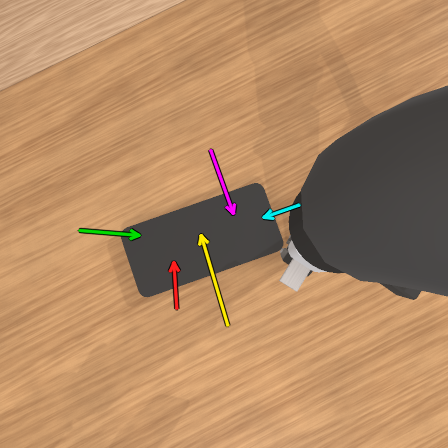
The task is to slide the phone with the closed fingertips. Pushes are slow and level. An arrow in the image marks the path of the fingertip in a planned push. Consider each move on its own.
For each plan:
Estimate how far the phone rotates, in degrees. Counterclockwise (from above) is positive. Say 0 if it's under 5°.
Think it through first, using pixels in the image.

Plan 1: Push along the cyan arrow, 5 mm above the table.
Center of mass: [202, 239]
Path: [298, 205] to [264, 217]
Looking along the push, its line passes 1 mm right of the center of mass.
That leaves almost no lever to turn it.
Answer: 0

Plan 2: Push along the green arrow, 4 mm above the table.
Center of mass: [202, 239]
Path: [79, 230] to [138, 235]
Looking along the push, its line passes 1 mm right of the center of mass.
That leaves almost no lever to turn it.
Answer: 0

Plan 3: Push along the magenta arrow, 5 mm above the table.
Center of mass: [202, 239]
Path: [210, 150] to [233, 213]
Looking along the push, its line passes 37 mm left of the center of mass.
Pushing on the left turns it clockwise.
Answer: -19

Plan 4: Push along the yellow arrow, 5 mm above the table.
Center of mass: [202, 239]
Path: [227, 325] to [201, 235]
The line of the push goes through the center of mass.
That leaves almost no lever to turn it.
Answer: 0
